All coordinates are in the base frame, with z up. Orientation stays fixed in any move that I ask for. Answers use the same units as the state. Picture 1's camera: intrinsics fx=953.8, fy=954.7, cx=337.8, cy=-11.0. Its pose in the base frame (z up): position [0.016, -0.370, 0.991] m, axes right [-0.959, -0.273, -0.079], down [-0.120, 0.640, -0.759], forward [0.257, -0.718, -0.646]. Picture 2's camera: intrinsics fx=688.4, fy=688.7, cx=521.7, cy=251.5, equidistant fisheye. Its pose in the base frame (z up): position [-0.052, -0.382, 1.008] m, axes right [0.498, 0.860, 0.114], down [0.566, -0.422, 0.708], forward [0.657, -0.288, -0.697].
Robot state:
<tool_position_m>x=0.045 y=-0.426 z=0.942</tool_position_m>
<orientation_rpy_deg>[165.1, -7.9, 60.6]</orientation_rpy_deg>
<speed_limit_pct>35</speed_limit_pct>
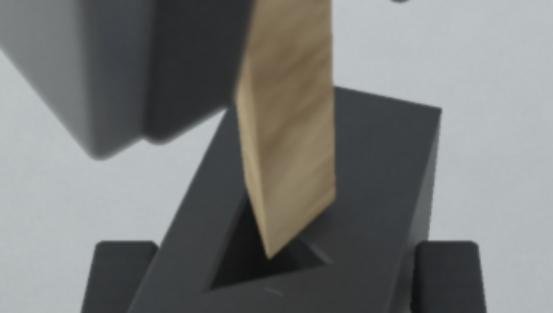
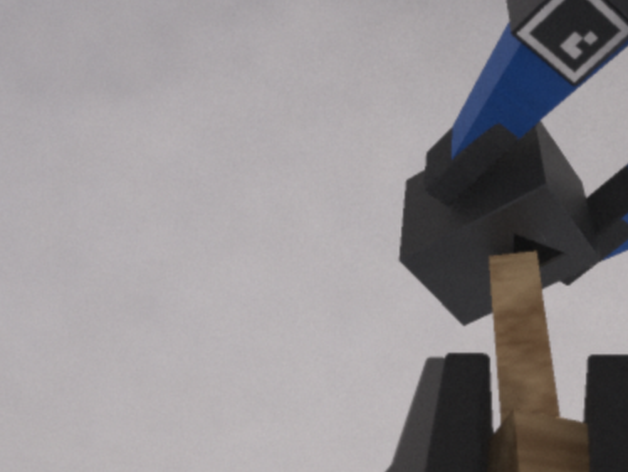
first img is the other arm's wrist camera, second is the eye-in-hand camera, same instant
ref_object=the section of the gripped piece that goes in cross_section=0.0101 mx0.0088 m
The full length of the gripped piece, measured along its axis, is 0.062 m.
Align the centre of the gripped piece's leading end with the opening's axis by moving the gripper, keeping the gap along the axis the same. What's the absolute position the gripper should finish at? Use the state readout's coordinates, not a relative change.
x=0.046 y=-0.422 z=0.942
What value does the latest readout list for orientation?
[165.1, -7.9, 60.6]
